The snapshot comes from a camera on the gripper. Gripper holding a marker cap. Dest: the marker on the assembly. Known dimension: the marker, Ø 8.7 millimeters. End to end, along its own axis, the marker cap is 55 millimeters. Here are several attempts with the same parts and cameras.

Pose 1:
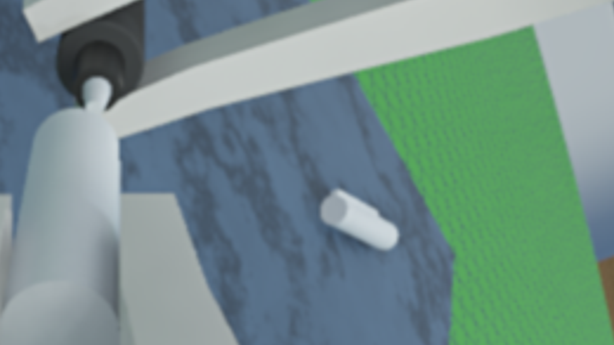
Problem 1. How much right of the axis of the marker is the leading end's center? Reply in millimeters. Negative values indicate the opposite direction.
-2
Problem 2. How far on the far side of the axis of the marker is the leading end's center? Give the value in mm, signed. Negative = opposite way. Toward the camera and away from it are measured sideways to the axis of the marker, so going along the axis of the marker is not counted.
+1
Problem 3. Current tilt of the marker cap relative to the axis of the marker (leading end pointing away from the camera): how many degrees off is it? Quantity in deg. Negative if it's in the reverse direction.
+3.7
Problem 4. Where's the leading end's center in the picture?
(75, 148)
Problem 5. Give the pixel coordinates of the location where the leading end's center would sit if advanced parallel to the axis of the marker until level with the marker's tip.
(81, 111)
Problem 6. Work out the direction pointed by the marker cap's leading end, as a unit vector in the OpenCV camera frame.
[0.00, -0.39, 0.92]

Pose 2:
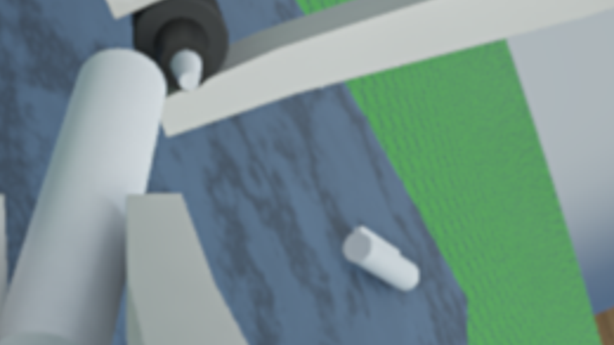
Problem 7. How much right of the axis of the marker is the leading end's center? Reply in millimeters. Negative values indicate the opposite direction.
-9
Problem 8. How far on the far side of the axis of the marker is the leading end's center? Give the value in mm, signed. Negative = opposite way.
-1
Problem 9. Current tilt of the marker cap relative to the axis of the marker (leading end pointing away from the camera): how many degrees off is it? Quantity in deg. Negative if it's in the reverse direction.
-15.0
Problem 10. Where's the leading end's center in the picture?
(121, 85)
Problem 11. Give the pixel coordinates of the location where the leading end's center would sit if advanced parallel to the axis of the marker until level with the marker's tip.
(121, 80)
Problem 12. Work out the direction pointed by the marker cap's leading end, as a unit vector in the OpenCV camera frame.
[0.14, -0.62, 0.77]

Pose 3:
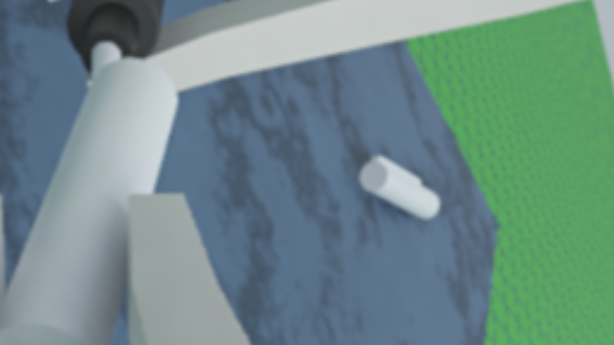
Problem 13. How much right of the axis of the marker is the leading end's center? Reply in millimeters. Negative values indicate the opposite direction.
+5
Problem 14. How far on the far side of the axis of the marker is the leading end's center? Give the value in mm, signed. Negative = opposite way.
-2
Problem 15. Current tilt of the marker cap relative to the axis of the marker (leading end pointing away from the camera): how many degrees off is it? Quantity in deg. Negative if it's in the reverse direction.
-8.5
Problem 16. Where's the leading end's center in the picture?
(133, 95)
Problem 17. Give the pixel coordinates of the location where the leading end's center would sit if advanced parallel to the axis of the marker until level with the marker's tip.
(137, 73)
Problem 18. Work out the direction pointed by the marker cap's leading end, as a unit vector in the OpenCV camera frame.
[0.18, -0.59, 0.79]

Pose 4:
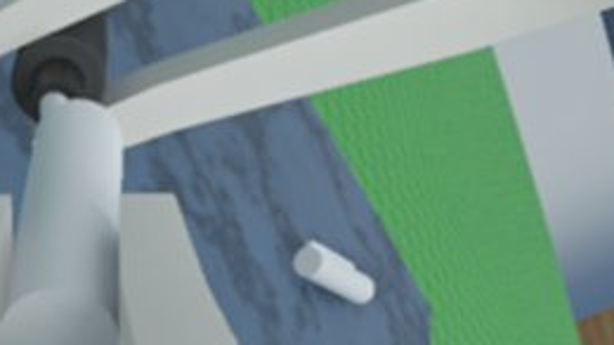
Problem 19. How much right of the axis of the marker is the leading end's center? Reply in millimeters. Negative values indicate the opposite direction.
+4
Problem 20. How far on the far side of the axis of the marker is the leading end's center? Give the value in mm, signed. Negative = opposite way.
+2
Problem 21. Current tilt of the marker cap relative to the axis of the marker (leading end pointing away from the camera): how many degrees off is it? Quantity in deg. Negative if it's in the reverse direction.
-2.3
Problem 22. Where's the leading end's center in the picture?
(78, 139)
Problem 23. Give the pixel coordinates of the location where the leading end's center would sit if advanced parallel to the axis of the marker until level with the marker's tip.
(78, 138)
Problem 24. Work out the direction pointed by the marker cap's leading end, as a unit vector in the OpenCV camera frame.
[0.00, -0.42, 0.91]

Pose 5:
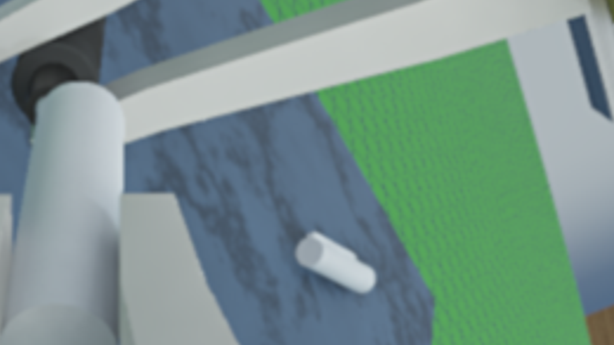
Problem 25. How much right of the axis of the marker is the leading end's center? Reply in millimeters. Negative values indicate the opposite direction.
+5
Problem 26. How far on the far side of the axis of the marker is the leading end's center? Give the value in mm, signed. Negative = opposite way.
-8
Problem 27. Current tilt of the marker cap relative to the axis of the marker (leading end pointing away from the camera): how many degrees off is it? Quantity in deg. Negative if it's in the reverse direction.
-6.0
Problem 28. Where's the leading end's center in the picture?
(80, 120)
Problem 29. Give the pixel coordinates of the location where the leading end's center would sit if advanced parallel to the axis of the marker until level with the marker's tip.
(85, 86)
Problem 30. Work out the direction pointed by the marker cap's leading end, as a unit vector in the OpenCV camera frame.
[0.01, -0.49, 0.87]

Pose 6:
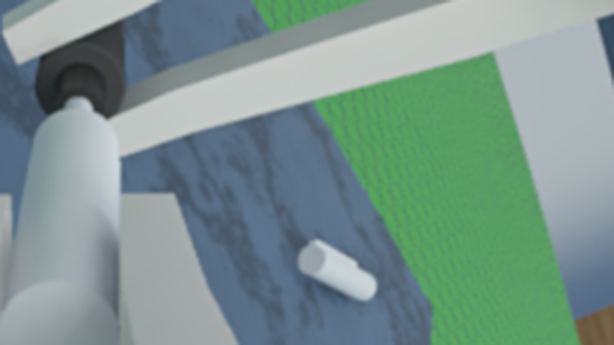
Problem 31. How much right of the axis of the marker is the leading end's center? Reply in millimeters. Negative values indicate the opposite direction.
0
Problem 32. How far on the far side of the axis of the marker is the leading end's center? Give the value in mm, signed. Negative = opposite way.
0
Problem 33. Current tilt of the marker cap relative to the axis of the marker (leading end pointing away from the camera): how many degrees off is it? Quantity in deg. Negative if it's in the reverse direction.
0.0
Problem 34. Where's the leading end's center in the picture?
(75, 148)
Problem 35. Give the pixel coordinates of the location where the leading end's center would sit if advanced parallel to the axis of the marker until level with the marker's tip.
(77, 127)
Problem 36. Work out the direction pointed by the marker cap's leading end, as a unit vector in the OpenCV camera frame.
[0.00, -0.39, 0.92]

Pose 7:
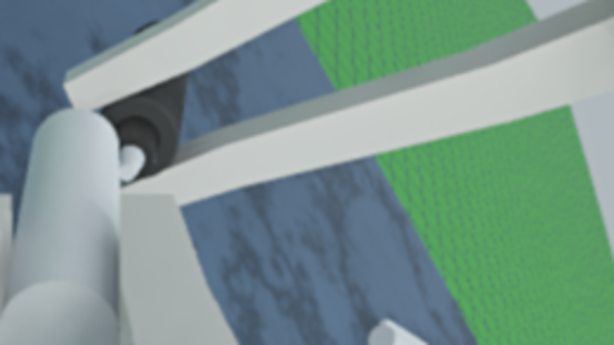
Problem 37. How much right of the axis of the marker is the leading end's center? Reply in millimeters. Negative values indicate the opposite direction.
-8
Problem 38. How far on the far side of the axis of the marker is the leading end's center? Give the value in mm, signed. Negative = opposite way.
-6
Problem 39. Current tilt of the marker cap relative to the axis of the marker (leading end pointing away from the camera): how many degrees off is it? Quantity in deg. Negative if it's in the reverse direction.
-2.7
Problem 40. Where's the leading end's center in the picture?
(75, 148)
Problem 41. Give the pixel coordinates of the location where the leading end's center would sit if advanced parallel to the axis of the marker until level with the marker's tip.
(89, 118)
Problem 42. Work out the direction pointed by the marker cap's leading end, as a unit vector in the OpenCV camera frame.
[0.00, -0.39, 0.92]
